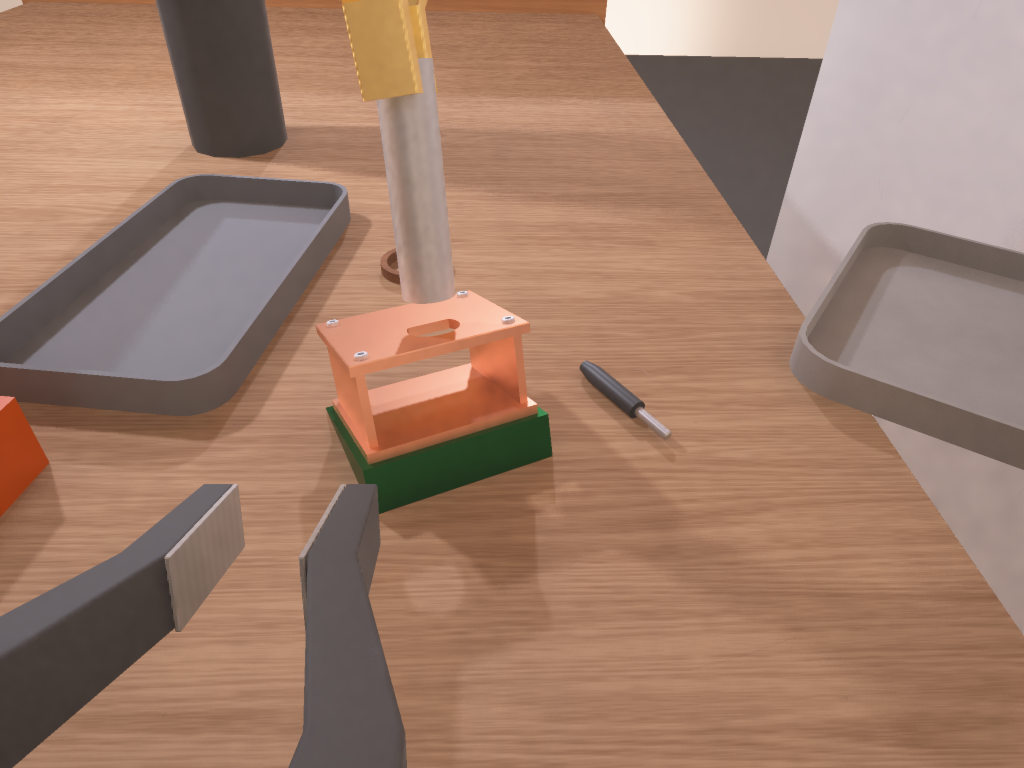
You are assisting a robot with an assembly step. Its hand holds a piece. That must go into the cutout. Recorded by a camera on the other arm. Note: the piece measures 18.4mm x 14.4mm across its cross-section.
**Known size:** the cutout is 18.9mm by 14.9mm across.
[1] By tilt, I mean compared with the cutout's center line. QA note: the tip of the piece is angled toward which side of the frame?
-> Left
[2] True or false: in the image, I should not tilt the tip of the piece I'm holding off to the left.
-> True
